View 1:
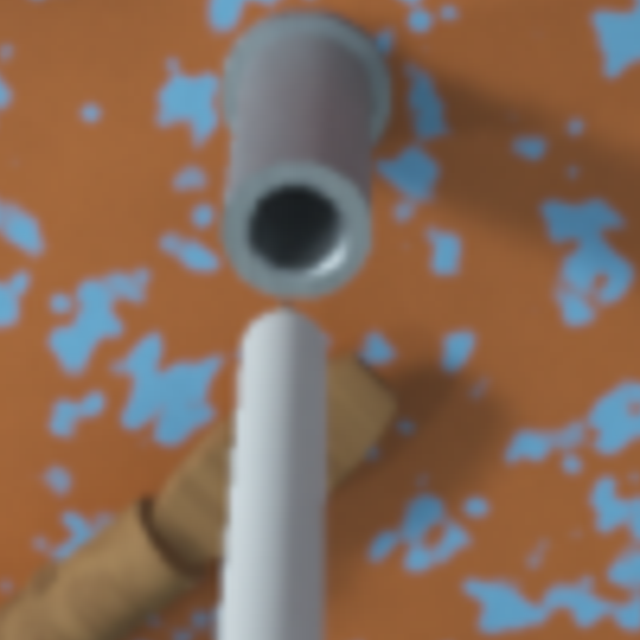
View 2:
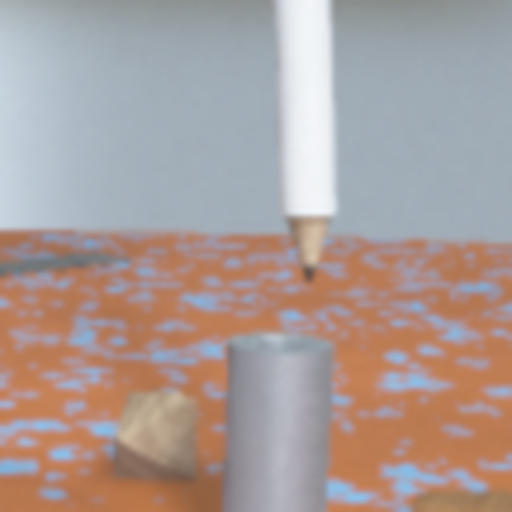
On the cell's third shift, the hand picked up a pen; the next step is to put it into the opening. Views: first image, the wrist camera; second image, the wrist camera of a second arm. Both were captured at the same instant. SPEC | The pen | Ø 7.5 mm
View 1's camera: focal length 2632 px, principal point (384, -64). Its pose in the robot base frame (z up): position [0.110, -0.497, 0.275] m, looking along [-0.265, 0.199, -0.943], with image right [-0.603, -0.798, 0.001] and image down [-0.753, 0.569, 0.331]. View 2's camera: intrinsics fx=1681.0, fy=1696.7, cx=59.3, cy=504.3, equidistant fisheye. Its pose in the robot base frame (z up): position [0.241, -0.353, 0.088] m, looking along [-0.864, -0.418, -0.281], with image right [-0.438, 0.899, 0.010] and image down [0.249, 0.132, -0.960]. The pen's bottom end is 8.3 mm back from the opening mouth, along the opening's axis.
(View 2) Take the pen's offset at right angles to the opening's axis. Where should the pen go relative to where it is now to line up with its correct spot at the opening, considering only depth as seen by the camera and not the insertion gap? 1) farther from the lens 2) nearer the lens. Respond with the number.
2
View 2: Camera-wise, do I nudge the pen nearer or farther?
nearer
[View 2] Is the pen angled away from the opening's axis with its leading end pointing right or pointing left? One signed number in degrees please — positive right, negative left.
3
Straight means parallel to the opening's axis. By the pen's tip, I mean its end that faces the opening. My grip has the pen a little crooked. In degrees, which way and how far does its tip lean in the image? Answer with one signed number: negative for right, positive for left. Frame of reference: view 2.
-3°
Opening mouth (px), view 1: (296, 231)
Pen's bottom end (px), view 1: (286, 307)
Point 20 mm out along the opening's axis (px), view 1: (289, 329)
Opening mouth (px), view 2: (281, 342)
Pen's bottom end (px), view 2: (309, 281)
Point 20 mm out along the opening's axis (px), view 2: (286, 195)
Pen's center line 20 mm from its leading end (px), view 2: (306, 134)
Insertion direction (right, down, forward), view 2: [-0.01, 0.96, 0.28]
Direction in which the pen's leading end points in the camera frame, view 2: [0.05, 0.95, 0.29]
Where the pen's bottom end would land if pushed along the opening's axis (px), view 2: (307, 341)
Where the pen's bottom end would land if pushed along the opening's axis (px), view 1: (289, 267)
